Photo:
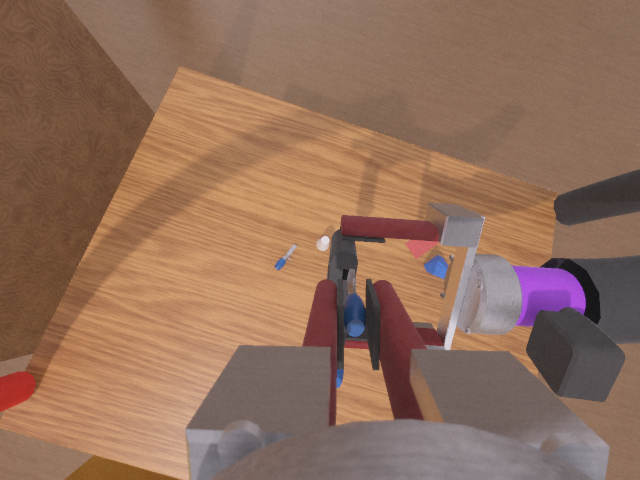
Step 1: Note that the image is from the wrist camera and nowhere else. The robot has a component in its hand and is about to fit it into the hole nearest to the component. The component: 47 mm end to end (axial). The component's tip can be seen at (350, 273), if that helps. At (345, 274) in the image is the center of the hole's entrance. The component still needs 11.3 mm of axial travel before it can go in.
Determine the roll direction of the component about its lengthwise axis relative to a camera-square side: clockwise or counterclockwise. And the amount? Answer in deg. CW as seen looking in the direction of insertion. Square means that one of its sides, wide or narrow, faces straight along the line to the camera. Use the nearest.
clockwise, 19°
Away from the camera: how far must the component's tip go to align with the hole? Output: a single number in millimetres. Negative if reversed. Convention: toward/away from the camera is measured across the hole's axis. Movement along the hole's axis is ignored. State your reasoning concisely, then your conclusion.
Leading end at (350, 273), hole at (345, 274)
Gap along the axis ≈ 11.3 mm
Pushed straight in, it lands at (350, 264)
Its miss has a component of 10.3 px closer to the camera
Scale that way ≈ 1.5 px/mm
Offset = 10.3 / 1.5 = 6.9 mm
Final answer: 6.9
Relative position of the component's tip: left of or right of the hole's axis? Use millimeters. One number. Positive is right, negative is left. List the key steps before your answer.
Leading end at (350, 273), hole at (345, 274)
Gap along the axis ≈ 11.3 mm
Pushed straight in, it lands at (350, 264)
Its miss has a component of 5.2 px right
Scale that way ≈ 1.67 px/mm
Offset = 5.2 / 1.67 = 3.1 mm
Final answer: 3.1
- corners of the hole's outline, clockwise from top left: (343, 269), (349, 269), (347, 280), (341, 279)
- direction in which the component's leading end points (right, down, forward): [0.05, -0.32, 0.95]
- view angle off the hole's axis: 28°
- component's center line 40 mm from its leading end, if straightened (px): (354, 317)
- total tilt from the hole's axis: 0°
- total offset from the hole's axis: 7.5 mm
